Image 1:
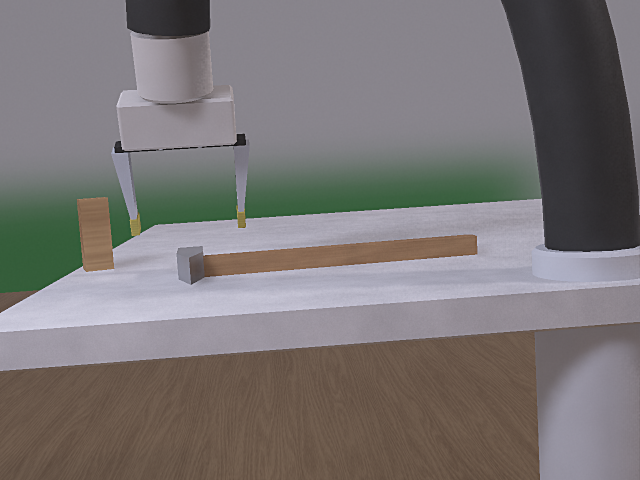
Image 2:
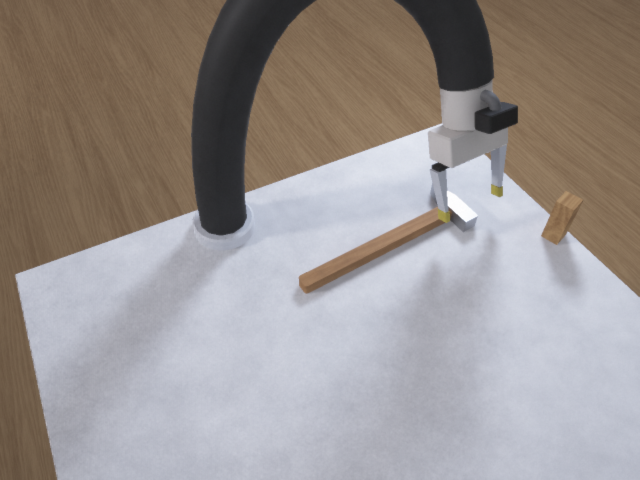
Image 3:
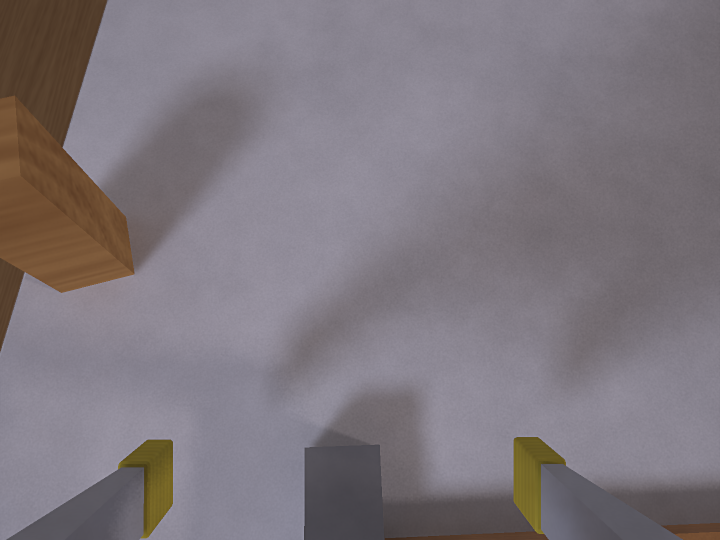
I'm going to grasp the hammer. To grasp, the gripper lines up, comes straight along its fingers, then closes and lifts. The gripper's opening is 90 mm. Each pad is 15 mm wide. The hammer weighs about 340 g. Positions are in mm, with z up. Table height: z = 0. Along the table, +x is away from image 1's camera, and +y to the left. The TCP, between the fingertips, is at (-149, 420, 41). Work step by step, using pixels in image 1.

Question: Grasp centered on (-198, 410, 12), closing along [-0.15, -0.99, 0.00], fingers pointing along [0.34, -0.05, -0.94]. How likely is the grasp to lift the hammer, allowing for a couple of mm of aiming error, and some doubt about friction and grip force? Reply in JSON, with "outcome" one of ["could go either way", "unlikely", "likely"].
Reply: Open fingertips: (144, 267) and (243, 263)
Their height above the table: 12 mm
Way in: clear.
The fingers overlap it by 14 mm from their tips.
Width at the pads: 23 mm
Once gripped, the pads press on it about 10° from head-on.
Weight: about 340 g
Center of mass: (215, 262)
The pads can hold that.
Answer: {"outcome": "likely"}
